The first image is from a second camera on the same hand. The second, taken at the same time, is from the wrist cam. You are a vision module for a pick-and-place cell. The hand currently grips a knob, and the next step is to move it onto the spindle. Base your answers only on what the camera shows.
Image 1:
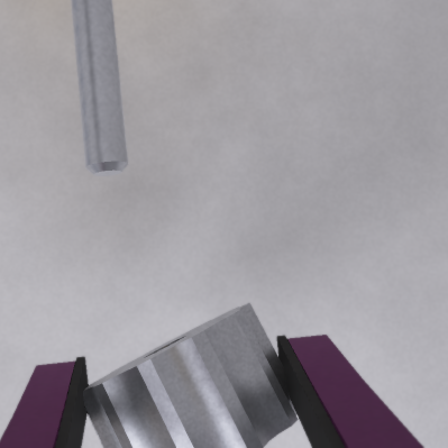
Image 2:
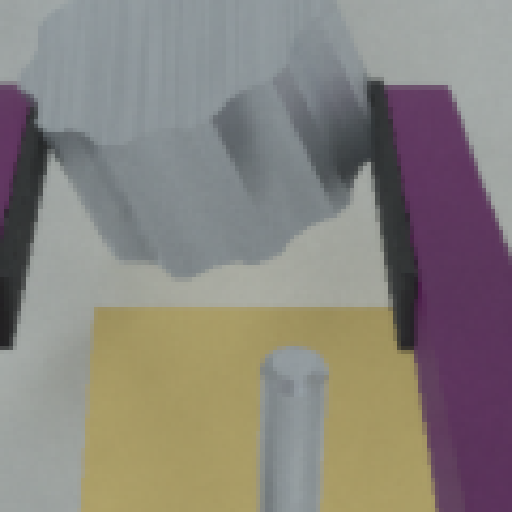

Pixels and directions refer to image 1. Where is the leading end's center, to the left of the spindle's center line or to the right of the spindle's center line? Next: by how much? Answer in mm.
5.7 mm right
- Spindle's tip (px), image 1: (107, 173)
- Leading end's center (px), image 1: (164, 346)
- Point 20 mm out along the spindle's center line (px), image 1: (120, 310)
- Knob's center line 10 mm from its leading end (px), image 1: (197, 413)
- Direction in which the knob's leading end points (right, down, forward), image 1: [-0.45, -0.87, 0.19]
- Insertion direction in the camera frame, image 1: [-0.10, -0.97, 0.22]
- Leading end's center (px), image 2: (235, 162)
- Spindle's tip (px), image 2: (294, 362)
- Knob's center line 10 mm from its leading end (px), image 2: (193, 78)
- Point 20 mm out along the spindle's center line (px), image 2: (300, 209)
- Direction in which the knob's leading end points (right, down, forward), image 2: [0.35, 0.71, 0.60]
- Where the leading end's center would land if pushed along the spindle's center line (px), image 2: (233, 362)
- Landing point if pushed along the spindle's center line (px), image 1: (146, 169)
